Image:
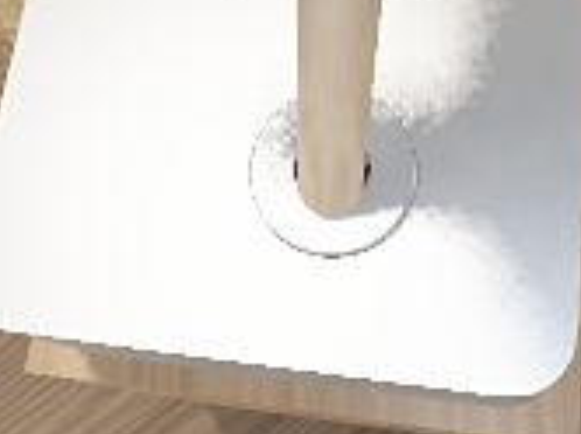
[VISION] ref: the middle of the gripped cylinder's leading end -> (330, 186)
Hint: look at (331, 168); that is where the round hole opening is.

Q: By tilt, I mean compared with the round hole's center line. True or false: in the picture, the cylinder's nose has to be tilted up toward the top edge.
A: True

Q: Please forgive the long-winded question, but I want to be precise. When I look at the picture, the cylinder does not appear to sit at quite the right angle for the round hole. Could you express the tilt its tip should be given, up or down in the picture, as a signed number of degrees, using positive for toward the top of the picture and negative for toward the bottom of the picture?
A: +12.3°

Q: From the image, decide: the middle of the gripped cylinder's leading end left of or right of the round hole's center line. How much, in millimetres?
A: Left, 0.1 mm

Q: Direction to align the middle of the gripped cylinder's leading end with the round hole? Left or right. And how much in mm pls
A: Right, 0.1 mm

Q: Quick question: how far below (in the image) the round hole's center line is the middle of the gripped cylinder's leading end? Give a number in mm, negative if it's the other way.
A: 2.5

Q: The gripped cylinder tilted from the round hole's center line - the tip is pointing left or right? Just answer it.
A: Left
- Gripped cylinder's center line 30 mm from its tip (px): (336, 58)
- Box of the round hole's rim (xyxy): [293, 131, 370, 207]
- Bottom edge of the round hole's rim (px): (331, 207)
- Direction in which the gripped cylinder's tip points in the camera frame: [-0.02, 0.58, 0.82]
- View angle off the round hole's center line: 14.6 deg
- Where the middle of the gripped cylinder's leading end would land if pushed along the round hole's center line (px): (331, 188)
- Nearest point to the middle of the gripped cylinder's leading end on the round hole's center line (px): (330, 166)
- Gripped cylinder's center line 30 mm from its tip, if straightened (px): (293, 120)
